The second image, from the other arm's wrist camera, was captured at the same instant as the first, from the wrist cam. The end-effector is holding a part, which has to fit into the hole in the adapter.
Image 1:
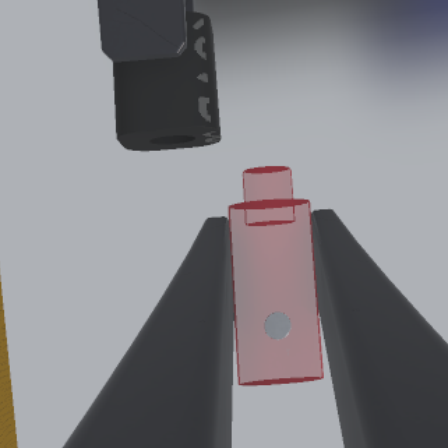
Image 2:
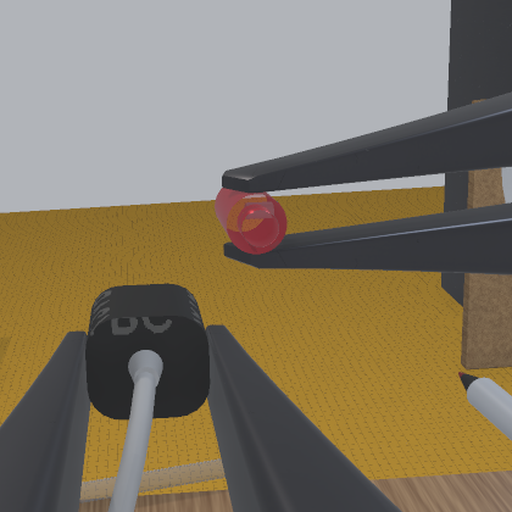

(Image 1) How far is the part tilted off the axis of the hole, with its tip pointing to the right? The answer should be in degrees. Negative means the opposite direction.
1
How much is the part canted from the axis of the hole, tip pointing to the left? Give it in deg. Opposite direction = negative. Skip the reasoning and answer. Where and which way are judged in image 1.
-1
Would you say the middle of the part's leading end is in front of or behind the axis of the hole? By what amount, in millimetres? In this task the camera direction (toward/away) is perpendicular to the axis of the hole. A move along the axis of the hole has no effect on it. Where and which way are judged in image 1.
26.1 mm in front
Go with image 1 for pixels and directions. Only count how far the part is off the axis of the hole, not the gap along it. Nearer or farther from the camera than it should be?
nearer
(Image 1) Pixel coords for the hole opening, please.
(172, 140)
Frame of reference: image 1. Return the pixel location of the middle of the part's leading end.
(266, 169)
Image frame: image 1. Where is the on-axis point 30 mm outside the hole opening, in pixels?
(182, 303)
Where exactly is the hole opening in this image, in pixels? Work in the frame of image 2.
(143, 328)
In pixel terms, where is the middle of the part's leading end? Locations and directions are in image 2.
(260, 228)
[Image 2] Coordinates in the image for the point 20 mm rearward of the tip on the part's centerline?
(247, 213)
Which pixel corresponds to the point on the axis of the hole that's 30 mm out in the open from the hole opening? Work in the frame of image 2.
(141, 288)
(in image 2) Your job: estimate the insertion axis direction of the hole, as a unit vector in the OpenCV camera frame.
[0.03, 0.18, -0.98]
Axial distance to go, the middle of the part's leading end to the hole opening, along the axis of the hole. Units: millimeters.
10.8 mm
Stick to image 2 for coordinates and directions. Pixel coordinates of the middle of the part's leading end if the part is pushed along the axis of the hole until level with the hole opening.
(269, 239)
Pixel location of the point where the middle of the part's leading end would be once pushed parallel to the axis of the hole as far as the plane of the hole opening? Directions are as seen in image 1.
(261, 104)
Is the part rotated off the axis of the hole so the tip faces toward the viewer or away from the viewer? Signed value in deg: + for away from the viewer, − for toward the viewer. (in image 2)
-1
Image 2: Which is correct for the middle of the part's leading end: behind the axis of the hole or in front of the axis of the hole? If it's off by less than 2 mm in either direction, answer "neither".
In front
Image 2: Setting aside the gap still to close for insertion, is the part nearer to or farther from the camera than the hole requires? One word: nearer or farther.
nearer
